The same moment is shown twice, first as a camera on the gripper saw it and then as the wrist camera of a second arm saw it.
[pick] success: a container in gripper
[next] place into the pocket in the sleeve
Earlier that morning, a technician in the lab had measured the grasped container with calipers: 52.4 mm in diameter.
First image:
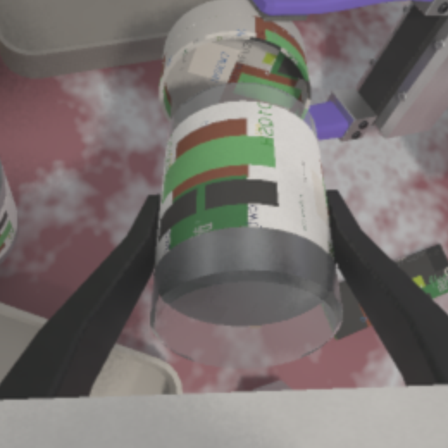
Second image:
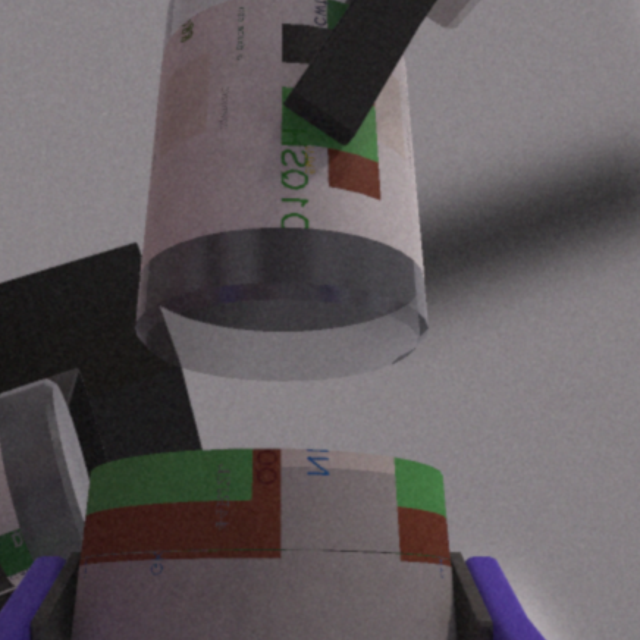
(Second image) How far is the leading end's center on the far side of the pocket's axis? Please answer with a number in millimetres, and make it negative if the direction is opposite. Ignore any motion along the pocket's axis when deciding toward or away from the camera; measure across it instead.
-1.5

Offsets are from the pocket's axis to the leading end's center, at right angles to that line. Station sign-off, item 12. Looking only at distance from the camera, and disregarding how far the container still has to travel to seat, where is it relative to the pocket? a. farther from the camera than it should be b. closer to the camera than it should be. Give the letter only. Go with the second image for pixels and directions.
b

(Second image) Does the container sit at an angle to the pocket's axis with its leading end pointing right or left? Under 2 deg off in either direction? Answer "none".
none

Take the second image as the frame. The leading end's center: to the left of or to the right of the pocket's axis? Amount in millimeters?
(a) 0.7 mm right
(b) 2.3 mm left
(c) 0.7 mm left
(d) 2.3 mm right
d

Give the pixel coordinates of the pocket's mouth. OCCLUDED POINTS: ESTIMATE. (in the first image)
(235, 98)

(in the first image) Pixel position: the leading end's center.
(242, 136)

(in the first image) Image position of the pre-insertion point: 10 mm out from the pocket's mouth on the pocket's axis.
(235, 116)

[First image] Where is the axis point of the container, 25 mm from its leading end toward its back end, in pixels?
(243, 189)

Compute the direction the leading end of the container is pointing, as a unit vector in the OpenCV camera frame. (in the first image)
[-0.04, -0.74, 0.67]

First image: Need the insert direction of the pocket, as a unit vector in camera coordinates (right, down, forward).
[-0.04, -0.74, 0.67]

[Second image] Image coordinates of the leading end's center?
(281, 346)

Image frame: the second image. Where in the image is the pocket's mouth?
(267, 480)

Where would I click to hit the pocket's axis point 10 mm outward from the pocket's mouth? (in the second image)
(268, 419)

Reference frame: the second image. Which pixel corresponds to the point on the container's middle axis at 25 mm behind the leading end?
(282, 221)

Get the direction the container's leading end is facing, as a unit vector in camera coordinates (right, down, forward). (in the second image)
[0.00, 0.87, -0.48]

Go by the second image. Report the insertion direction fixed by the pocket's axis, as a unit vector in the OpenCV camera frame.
[0.00, 0.87, -0.48]

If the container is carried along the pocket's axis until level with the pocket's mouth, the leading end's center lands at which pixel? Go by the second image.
(281, 478)

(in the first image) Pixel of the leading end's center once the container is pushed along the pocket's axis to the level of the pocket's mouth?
(241, 95)

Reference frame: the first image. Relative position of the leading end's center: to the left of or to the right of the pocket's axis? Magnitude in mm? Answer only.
2.2 mm right
